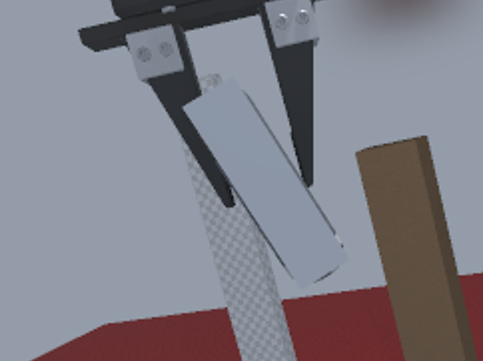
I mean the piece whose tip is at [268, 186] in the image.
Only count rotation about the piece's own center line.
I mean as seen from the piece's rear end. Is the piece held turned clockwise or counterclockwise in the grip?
clockwise
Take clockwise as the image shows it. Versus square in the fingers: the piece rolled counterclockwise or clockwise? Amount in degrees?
17° counterclockwise
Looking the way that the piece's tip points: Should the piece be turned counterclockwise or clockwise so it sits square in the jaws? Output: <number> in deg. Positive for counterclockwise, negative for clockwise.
17
